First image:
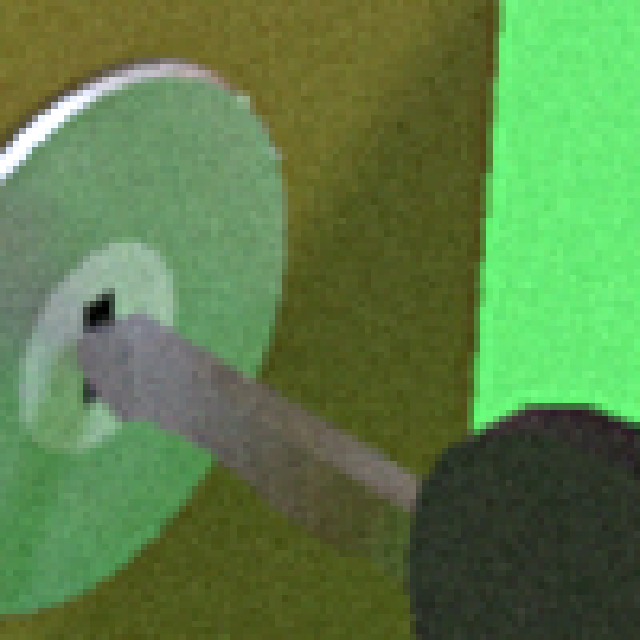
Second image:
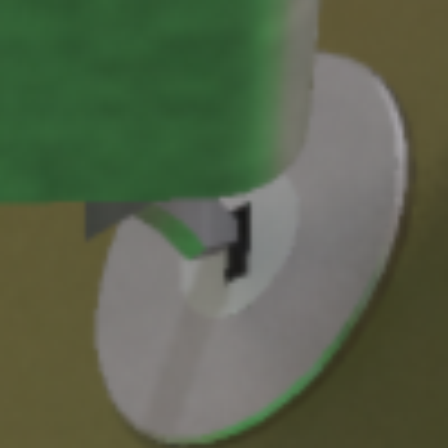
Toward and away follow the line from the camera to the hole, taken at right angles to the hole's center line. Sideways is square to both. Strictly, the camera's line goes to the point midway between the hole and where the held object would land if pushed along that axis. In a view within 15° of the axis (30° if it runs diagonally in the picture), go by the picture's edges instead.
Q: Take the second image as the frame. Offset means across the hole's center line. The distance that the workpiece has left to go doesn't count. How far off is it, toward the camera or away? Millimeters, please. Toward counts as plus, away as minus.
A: -1.2 mm
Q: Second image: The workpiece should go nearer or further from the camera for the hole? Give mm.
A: Nearer, 1.2 mm.
